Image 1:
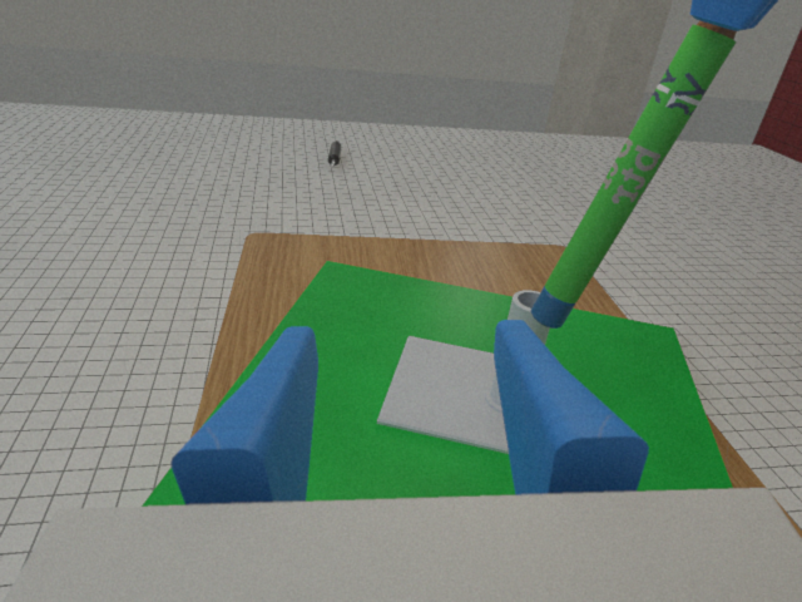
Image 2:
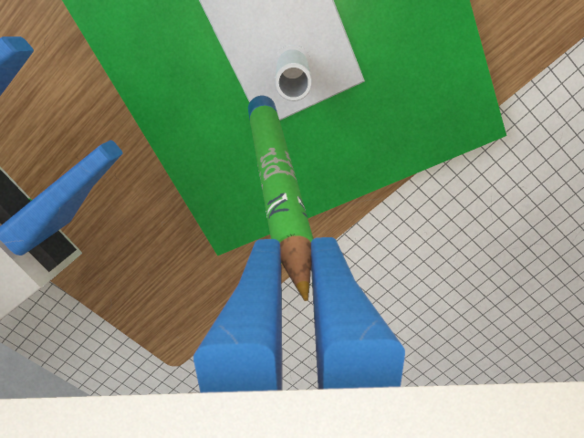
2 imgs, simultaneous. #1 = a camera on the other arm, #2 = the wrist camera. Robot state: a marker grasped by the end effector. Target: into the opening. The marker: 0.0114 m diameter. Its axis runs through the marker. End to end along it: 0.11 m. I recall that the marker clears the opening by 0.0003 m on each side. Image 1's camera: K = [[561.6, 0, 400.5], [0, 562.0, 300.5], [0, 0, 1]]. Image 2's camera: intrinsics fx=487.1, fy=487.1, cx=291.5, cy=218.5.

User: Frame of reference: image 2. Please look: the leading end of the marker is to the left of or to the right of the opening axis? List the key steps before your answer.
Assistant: Leading end at (261, 107), opening at (293, 82)
Gap along the axis ≈ 2.7 mm
Pushed straight in, it lands at (261, 106)
Its miss has a component of 32.0 px to the left
Scale that way ≈ 2.4 px/mm
Offset = 32.0 / 2.4 = 13.3 mm
Final answer: left

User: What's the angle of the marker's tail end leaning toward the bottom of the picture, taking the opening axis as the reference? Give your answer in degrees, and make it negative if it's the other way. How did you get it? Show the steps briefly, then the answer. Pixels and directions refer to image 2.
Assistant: Leading end at (261, 107)
50 mm back along its center line: (276, 169)
If it were straight, that would be at (254, 142)
The difference has a component of 28.5 px toward the bottom of the picture
At about 2.9 px/mm, that's 28.5 / 2.9 = 9.8 mm
Its tail end leans asin(9.8 / 50) = 11° that way, so its leading end points toward the top of the picture
Final answer: 11

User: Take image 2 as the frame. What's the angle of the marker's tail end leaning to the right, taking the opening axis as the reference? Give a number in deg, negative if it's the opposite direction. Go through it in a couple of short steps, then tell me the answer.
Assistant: Leading end at (261, 107)
50 mm back along its center line: (276, 169)
If it were straight, that would be at (254, 142)
The difference has a component of 20.9 px to the right
At about 3.04 px/mm, that's 20.9 / 3.04 = 6.9 mm
Its tail end leans asin(6.9 / 50) = 8° that way, so its leading end points to the left
Final answer: 8

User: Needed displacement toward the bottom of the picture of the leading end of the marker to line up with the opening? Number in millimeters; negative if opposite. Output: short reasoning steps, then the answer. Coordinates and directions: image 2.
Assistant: Leading end at (261, 107), opening at (293, 82)
Gap along the axis ≈ 2.7 mm
Pushed straight in, it lands at (261, 106)
Its miss has a component of 23.4 px toward the bottom of the picture
Scale that way ≈ 2.43 px/mm
Offset = 23.4 / 2.43 = 9.6 mm
Final answer: -9.6

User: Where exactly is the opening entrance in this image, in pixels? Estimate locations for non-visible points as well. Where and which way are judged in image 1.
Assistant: (534, 300)

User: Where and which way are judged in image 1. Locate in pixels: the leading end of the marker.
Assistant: (545, 319)

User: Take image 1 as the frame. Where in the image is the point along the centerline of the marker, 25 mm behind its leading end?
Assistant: (582, 256)

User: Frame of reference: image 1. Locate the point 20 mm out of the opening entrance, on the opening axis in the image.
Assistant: (547, 250)

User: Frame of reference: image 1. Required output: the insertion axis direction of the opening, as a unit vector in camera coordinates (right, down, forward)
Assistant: [-0.10, 0.85, 0.52]

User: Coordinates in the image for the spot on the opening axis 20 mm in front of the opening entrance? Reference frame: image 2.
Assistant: (294, 92)

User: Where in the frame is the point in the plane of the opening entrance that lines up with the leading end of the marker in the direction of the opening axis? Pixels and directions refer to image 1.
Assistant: (543, 326)
